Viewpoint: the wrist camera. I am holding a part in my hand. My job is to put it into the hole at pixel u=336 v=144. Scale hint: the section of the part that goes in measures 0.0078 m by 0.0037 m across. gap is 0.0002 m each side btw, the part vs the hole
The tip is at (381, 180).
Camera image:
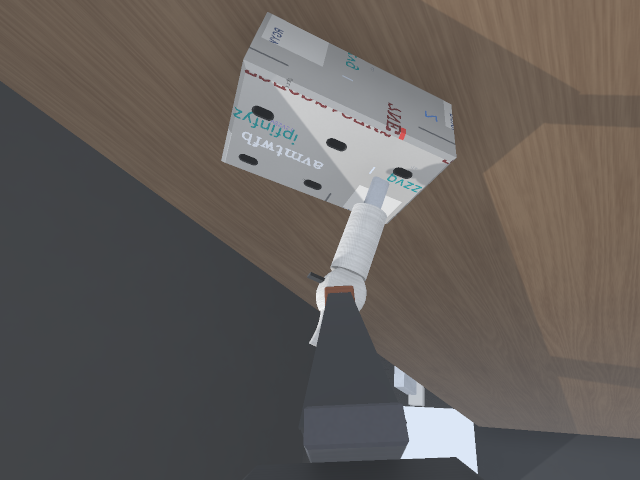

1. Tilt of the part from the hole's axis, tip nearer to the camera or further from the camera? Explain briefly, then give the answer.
If it were straight, the part would be seen about 46° from end-on
It's seen about 58° from end-on
Its tail end leans 58 - 46 = 12° further from the camera, so its tip points nearer to the camera
Final answer: Nearer

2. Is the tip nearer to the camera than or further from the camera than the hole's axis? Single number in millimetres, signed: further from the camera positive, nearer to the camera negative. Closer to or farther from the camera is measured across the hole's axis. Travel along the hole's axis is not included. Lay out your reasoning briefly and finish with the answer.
Tip at (381, 180), hole at (336, 144)
Gap along the axis ≈ 4.5 mm
Pushed straight in, it lands at (381, 173)
Its miss has a component of 24.0 px further from the camera
Scale that way ≈ 1.77 px/mm
Offset = 24.0 / 1.77 = 13.6 mm
Final answer: 13.6

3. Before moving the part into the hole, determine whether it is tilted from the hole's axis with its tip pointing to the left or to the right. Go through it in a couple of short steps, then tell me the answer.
Tip at (381, 180)
30 mm back along its center line: (359, 241)
If it were straight, that would be at (377, 237)
The difference has a component of 16.4 px to the left
At about 2.55 px/mm, that's 16.4 / 2.55 = 6.4 mm
Its tail end leans asin(6.4 / 30) = 12° that way, so its tip points to the right
Final answer: Right

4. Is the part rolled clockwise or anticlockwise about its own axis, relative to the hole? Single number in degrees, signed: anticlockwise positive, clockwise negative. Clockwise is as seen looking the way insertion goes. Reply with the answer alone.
4

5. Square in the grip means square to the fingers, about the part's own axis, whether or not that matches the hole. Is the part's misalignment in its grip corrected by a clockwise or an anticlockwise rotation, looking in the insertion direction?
Anticlockwise

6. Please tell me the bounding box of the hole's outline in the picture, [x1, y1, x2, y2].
[327, 138, 345, 150]

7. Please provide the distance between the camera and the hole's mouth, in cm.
14.8 cm

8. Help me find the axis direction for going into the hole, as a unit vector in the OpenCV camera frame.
[0.15, -0.82, 0.55]

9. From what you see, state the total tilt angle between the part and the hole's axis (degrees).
17 deg
